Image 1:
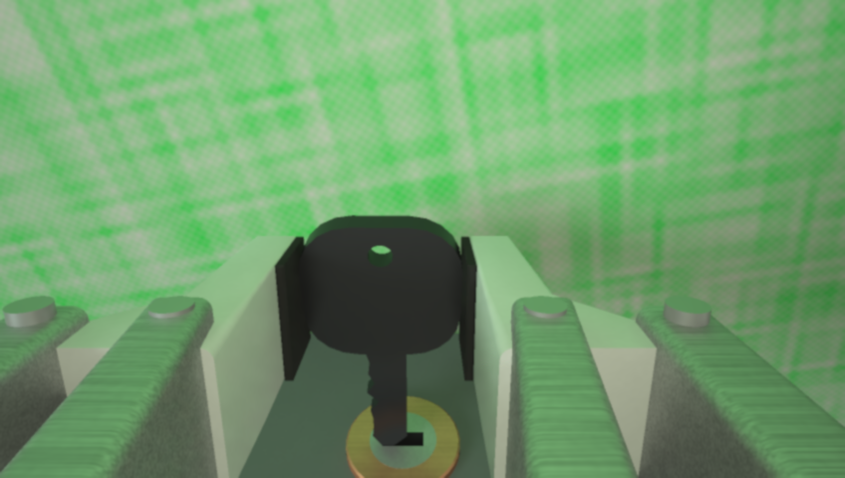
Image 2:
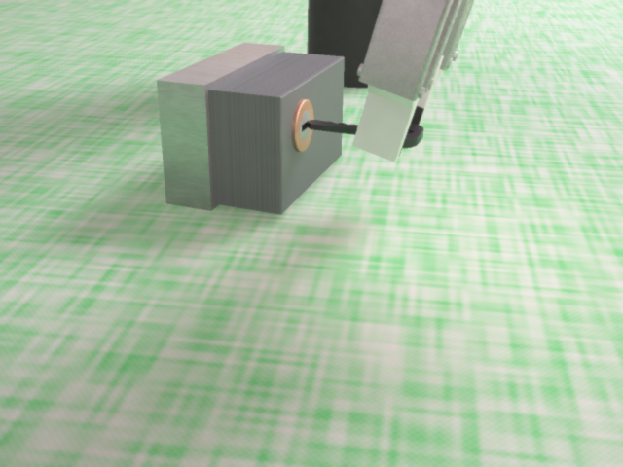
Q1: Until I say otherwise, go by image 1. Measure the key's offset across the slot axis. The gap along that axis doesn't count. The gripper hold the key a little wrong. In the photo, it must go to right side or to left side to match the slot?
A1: Right side

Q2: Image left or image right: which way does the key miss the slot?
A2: Image left
